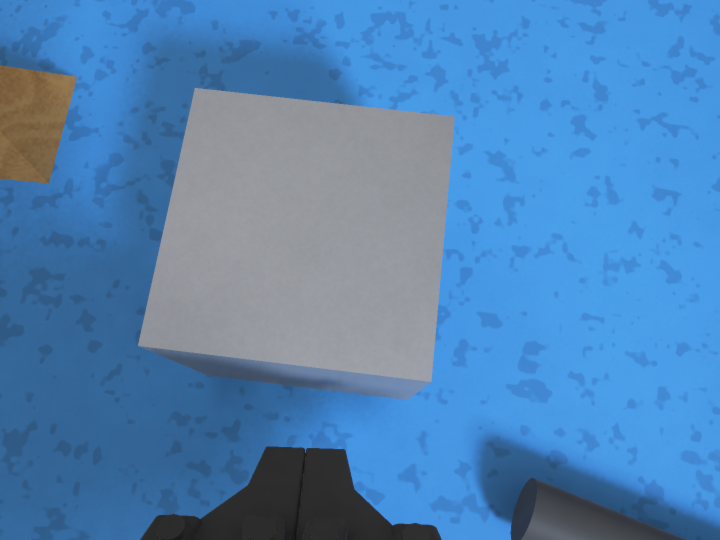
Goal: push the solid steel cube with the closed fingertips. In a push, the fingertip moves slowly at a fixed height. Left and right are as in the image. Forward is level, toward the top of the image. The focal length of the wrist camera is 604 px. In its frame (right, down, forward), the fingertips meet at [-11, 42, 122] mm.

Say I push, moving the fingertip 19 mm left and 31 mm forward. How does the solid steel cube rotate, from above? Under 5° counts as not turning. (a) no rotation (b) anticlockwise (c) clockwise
c
